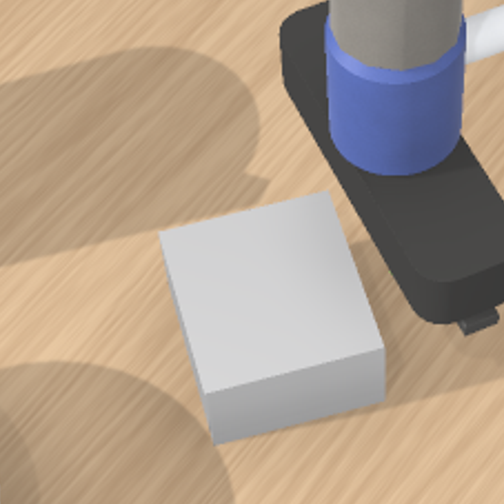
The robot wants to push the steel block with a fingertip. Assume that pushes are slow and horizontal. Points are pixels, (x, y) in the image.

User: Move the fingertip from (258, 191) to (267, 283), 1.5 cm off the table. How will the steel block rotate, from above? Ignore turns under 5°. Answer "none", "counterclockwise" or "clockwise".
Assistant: none
